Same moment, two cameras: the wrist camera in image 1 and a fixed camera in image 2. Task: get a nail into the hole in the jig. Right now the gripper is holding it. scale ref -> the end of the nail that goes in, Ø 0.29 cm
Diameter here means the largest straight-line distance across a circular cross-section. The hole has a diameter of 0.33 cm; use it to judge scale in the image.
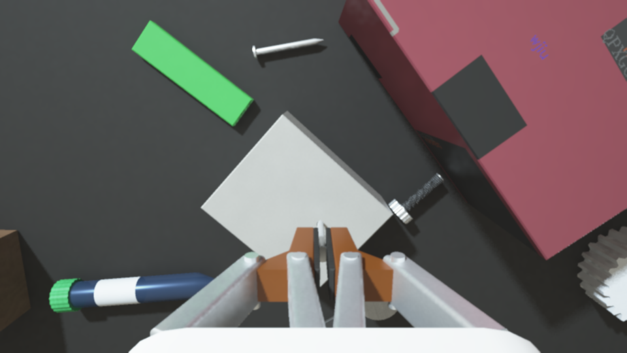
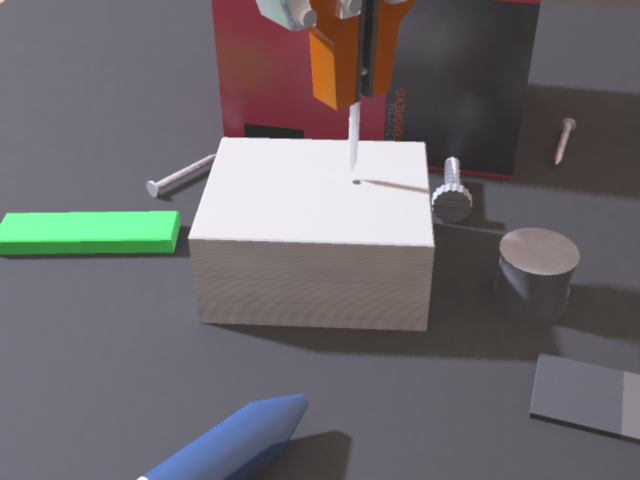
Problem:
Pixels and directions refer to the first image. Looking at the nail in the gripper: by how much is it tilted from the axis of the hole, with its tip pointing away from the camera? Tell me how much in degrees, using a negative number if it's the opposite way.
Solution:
-2.2
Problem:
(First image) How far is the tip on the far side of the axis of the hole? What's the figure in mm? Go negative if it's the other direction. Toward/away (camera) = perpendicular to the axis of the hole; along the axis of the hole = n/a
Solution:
-2.9
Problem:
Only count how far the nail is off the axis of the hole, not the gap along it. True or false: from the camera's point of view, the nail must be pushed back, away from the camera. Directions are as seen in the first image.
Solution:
True
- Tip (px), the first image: (320, 220)
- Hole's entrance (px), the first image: (320, 224)
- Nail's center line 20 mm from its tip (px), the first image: (321, 237)
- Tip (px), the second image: (351, 171)
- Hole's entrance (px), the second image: (357, 182)
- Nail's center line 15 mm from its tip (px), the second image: (353, 130)
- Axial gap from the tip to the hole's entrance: 2.5 mm
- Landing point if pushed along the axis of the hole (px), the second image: (351, 178)
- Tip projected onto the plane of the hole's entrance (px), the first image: (320, 218)
